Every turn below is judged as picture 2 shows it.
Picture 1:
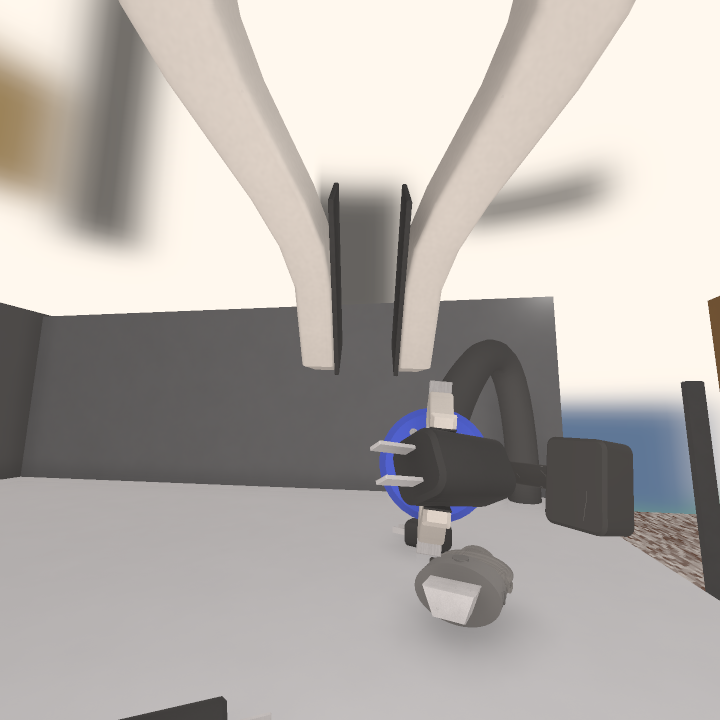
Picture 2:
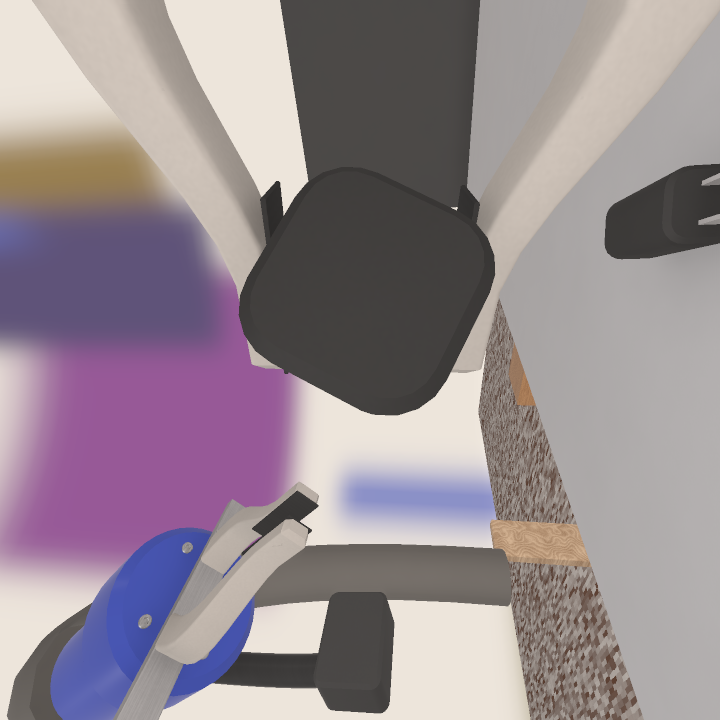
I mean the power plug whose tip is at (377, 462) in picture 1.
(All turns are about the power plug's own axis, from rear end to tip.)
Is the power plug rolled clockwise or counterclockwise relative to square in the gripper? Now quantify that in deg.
clockwise, 26°
